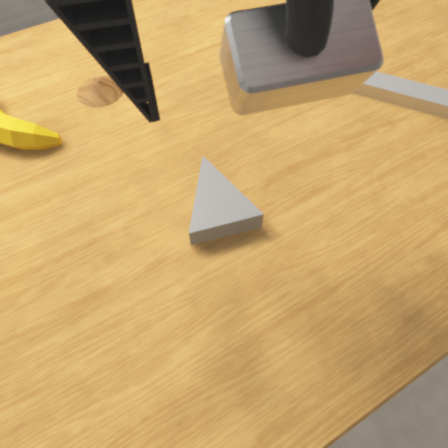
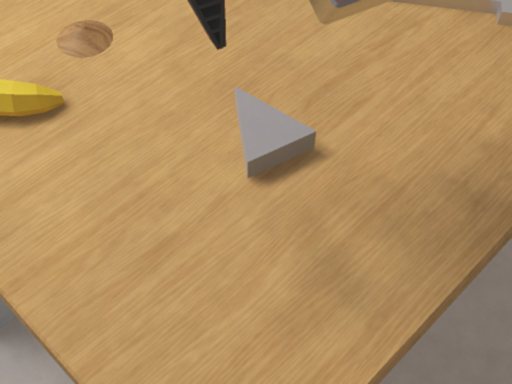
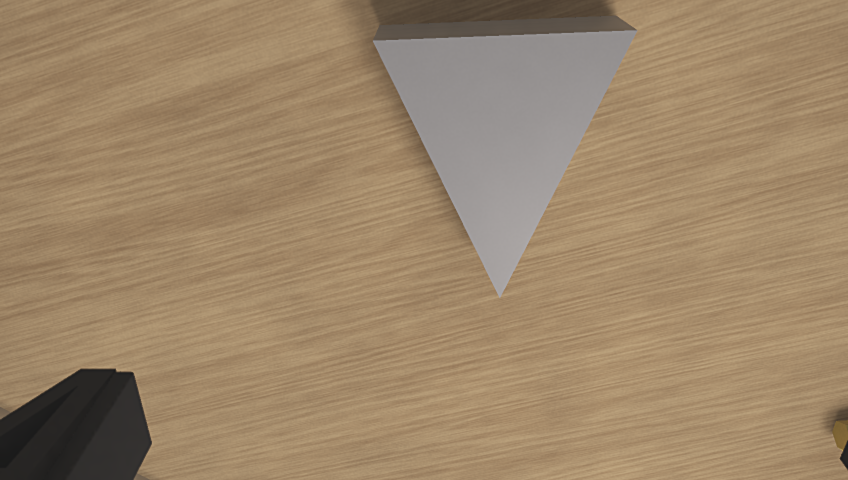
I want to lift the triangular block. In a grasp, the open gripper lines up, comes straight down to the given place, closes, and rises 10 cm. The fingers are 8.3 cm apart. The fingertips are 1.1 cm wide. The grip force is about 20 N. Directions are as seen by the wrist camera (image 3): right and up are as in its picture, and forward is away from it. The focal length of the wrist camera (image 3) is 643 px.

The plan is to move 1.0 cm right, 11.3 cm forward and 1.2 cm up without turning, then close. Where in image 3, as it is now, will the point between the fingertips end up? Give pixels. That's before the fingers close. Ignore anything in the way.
(485, 268)

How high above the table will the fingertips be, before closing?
0.7 cm

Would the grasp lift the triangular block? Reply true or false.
true

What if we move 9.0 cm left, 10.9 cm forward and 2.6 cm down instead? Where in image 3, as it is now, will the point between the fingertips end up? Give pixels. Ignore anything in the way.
(139, 400)

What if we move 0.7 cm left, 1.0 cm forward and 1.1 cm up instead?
(433, 311)

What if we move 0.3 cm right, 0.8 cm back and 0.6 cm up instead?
(533, 381)

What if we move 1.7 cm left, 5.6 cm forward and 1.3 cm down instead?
(382, 405)

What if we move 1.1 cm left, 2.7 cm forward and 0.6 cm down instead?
(406, 404)

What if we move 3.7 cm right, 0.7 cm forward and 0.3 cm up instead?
(778, 374)

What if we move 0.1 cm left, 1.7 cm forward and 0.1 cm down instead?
(476, 392)

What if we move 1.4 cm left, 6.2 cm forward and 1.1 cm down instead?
(399, 386)
